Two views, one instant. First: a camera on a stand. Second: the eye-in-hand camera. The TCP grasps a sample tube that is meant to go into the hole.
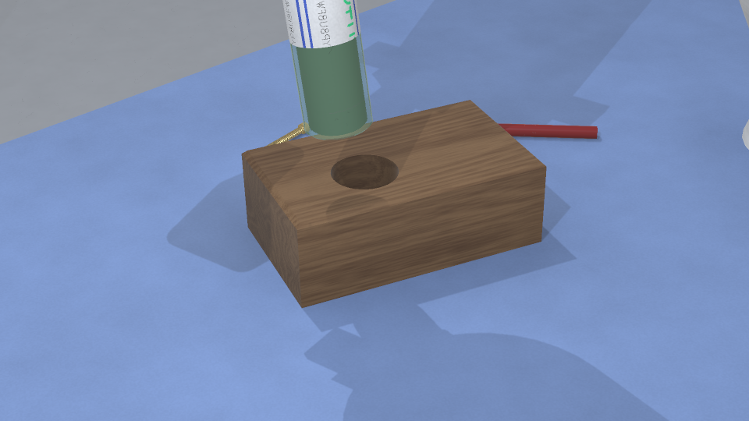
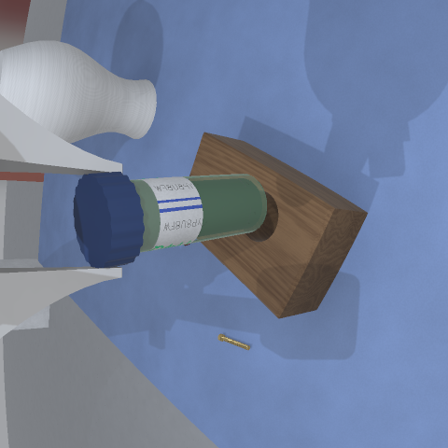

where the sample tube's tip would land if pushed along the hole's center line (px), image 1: [341, 196]
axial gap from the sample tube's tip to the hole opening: 27.0 mm
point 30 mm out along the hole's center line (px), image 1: [362, 95]
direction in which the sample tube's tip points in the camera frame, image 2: [0.86, -0.14, 0.48]
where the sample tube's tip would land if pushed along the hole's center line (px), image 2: [288, 207]
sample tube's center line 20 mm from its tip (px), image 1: [330, 70]
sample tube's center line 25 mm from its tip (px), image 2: [197, 208]
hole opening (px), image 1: [364, 171]

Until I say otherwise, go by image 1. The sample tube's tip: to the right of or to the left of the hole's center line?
left
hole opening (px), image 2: [258, 216]
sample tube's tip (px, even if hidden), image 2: [246, 203]
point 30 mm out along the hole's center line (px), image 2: [210, 213]
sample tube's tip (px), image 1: [339, 126]

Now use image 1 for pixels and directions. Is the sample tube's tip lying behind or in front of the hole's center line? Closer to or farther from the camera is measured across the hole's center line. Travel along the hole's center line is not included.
in front

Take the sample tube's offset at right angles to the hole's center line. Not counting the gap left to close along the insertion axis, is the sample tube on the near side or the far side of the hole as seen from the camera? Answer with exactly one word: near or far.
near

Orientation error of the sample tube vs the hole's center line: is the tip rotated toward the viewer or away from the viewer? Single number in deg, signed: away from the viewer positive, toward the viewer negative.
-5

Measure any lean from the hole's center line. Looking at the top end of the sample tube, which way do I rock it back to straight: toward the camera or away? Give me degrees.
Toward the camera, 5°

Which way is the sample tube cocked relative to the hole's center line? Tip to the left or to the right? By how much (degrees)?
6 deg right

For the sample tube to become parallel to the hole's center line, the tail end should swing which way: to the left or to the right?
right
